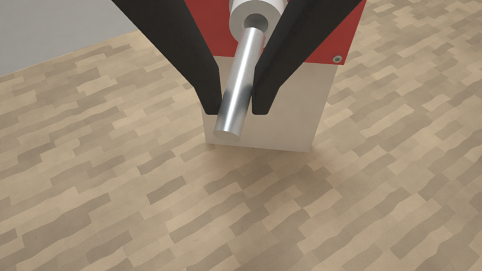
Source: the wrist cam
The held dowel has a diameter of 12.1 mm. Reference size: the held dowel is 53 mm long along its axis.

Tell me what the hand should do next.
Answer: Tilt the held dowel's back end 6° to the right and 16° nearer to the camera, pivoting on its tip. Shift the held dowel 0.6 mm to the right. Then slide it straight in.
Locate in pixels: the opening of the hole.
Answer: (255, 25)
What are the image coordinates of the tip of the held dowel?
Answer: (253, 36)
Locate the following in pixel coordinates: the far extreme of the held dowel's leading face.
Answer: (252, 44)
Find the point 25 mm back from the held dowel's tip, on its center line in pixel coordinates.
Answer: (241, 80)
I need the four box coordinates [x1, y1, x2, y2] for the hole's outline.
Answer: [243, 14, 268, 36]
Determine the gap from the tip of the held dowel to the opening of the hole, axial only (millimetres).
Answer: 9.6
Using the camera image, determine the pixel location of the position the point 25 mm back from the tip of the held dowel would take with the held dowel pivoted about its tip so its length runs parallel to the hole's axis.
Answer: (248, 71)
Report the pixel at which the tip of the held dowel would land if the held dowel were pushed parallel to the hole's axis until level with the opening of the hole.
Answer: (254, 24)
